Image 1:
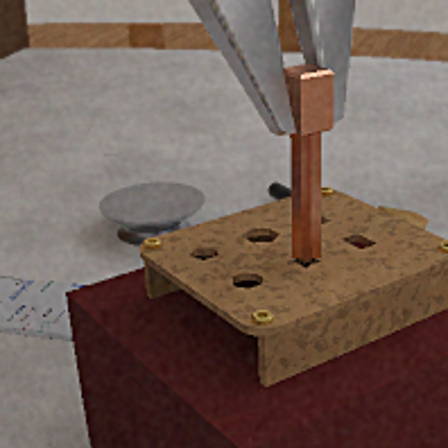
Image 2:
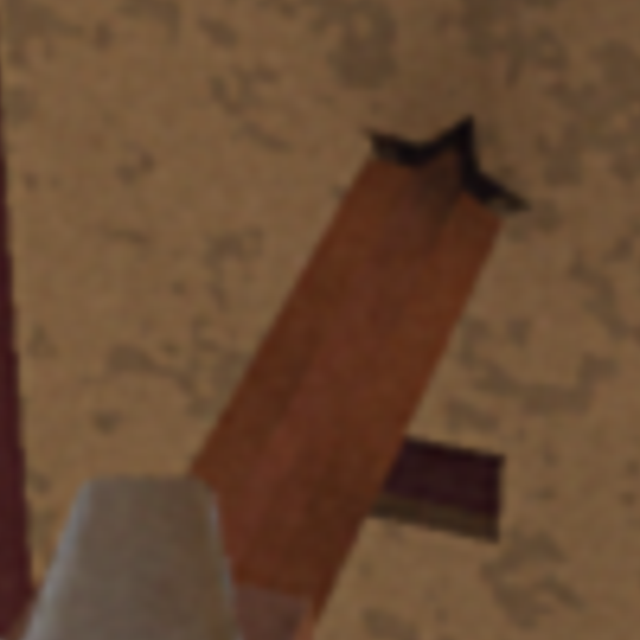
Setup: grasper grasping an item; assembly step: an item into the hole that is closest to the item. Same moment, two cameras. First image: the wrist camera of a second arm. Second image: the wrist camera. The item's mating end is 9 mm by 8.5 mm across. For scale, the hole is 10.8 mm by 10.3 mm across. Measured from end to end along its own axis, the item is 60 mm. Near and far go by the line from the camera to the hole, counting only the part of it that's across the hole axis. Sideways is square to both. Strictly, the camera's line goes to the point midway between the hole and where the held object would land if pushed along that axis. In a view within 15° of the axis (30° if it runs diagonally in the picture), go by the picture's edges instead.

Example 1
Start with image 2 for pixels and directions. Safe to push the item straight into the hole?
Yes. It's lined up and straight, so push it straight in.
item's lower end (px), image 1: [306, 255]
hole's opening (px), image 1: [305, 260]
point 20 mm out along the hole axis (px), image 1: [304, 200]
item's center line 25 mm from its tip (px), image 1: [305, 180]
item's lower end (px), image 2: [427, 207]
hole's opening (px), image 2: [437, 190]
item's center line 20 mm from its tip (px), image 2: [327, 401]
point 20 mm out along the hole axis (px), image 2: [338, 380]
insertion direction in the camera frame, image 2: [0.32, -0.53, 0.79]
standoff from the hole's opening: 1 mm
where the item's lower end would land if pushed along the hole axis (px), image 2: [434, 195]
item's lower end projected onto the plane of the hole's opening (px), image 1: [306, 259]
